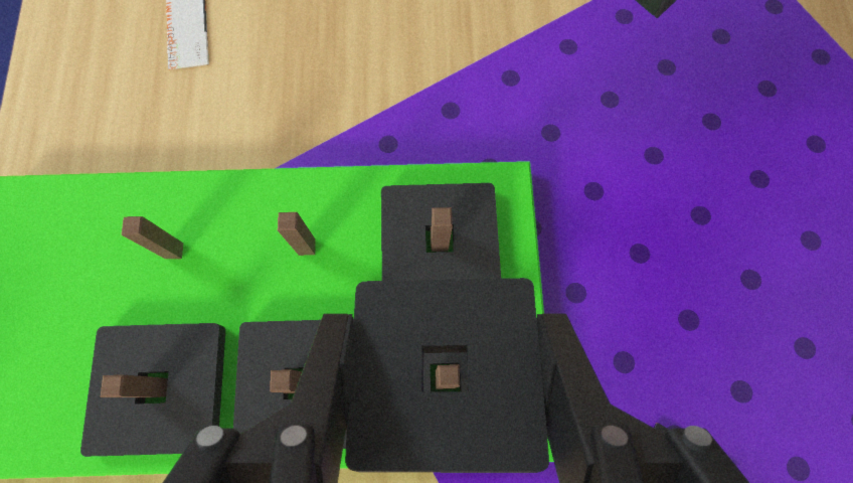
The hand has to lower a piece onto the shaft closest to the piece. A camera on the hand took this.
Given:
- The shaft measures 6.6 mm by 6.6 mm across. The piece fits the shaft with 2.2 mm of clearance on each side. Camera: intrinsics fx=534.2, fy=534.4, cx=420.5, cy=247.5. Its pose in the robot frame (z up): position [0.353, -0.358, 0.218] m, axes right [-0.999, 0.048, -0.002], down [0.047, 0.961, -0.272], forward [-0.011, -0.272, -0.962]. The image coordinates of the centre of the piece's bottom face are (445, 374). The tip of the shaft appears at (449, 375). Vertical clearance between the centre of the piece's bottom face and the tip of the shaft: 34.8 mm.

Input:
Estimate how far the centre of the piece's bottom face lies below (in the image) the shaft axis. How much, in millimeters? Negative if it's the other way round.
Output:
+1
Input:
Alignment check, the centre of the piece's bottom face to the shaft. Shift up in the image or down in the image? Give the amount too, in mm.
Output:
Up, 1 mm
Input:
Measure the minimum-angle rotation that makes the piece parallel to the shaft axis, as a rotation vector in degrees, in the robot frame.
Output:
[-9, -3, 0]
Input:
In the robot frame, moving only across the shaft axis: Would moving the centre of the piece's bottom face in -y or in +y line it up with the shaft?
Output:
-y
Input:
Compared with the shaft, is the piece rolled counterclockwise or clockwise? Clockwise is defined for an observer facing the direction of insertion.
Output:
Clockwise
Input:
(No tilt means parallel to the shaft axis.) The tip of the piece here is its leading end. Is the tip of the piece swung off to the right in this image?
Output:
Yes.
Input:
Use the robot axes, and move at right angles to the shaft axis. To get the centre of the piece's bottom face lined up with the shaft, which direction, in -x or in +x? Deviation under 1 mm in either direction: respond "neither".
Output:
-x
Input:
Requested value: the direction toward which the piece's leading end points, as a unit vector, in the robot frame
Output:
[-0.06, 0.16, -0.98]
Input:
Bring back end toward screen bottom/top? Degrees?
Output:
Toward screen bottom, 9°
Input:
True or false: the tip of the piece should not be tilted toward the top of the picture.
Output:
False
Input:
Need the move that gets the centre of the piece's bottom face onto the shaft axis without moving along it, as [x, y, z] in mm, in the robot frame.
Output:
[-2.6, -1.0, 0.0]
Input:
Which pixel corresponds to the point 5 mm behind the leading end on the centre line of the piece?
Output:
(445, 370)
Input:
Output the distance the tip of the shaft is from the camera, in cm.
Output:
17.3 cm
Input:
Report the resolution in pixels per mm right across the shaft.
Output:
3.2
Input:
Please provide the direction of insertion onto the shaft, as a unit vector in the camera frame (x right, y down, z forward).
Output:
[0.00, 0.27, 0.96]
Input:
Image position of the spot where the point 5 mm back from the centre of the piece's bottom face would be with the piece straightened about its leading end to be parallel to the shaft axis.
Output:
(446, 373)
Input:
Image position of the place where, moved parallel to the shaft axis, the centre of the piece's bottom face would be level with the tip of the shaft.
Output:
(440, 379)
